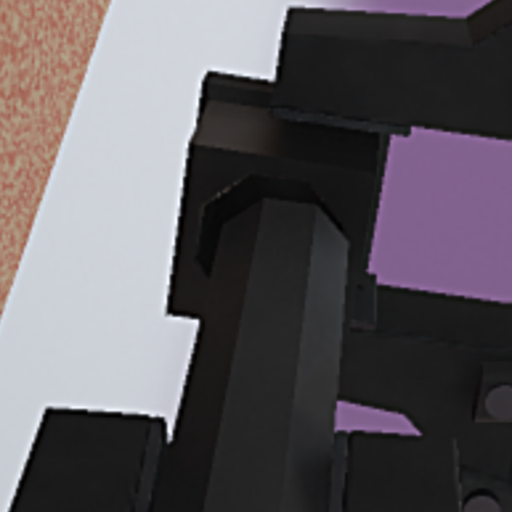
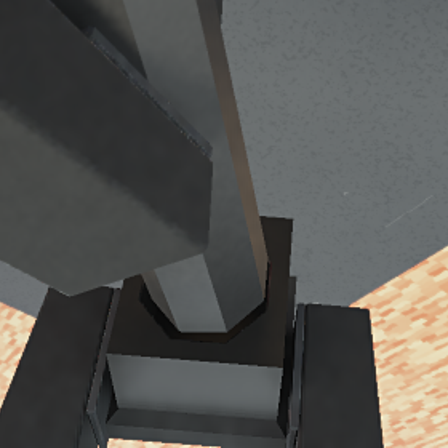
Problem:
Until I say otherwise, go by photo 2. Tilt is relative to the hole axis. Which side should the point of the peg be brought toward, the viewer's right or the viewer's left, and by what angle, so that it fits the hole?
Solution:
The viewer's left, 8°
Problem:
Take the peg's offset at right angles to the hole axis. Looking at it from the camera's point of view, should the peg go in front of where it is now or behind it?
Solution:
behind
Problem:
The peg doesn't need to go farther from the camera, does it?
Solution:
Yes, it does.
